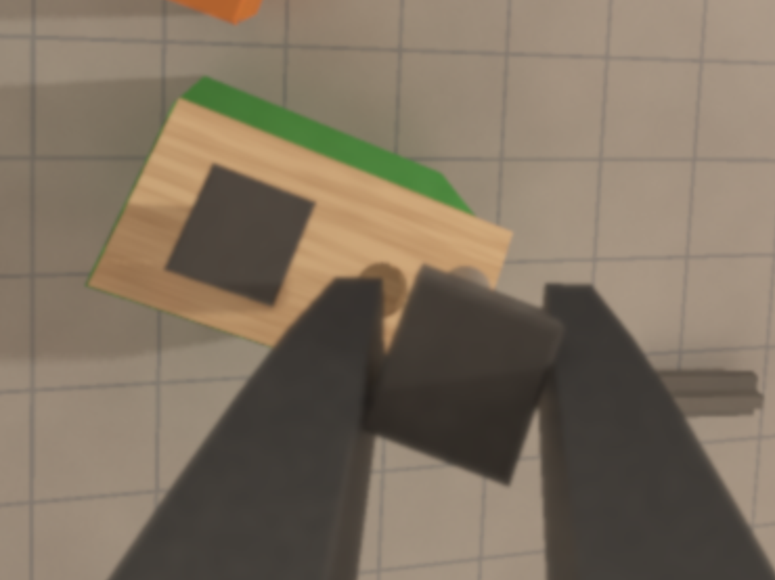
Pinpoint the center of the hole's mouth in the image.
(381, 290)

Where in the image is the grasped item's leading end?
(464, 293)

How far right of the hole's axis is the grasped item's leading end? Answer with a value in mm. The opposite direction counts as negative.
+8.6

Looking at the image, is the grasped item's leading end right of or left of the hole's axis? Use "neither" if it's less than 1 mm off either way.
Right

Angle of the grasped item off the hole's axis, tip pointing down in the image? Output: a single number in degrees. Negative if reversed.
-3

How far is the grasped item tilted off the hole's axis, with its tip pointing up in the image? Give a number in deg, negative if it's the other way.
+3

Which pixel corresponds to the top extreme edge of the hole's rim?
(381, 262)

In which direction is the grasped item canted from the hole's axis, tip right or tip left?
Right

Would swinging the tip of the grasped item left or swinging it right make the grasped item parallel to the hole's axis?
Left

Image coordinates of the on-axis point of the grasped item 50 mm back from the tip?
(462, 362)

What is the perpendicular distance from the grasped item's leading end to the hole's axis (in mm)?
8.7 mm

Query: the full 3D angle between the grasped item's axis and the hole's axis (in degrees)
19°
